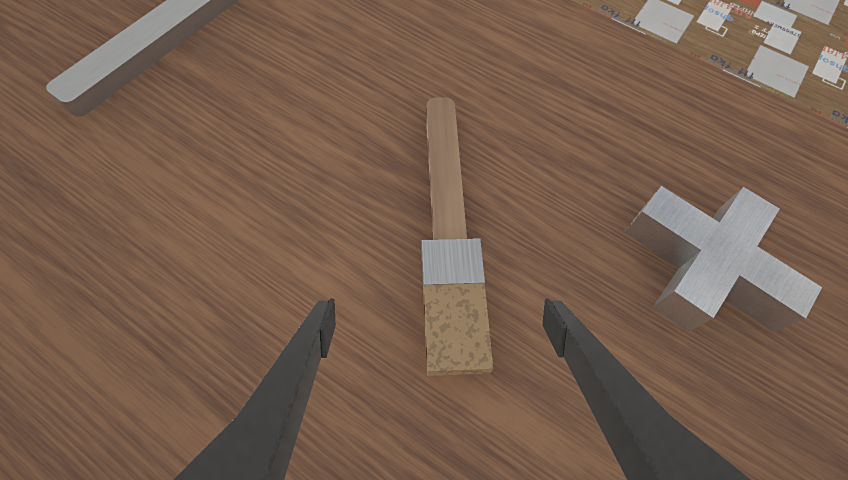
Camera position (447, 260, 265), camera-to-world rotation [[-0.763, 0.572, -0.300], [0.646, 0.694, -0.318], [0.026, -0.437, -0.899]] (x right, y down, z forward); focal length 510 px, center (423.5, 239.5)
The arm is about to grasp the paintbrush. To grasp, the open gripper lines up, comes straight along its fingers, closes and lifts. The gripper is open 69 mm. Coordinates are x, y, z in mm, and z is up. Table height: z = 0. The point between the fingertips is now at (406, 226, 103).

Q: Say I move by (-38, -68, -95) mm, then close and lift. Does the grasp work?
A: No.

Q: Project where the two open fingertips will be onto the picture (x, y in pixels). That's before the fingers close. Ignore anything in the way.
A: (341, 233) and (464, 234)

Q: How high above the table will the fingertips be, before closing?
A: 7 mm

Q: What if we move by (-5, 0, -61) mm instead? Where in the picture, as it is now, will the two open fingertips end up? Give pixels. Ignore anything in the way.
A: (363, 347) and (519, 346)

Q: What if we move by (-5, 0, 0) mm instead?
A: (347, 303) and (553, 303)
